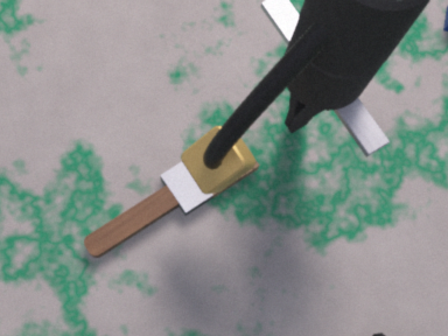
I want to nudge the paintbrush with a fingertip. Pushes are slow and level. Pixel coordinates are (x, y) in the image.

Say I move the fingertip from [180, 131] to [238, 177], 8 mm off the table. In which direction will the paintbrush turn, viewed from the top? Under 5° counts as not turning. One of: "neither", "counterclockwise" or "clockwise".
clockwise
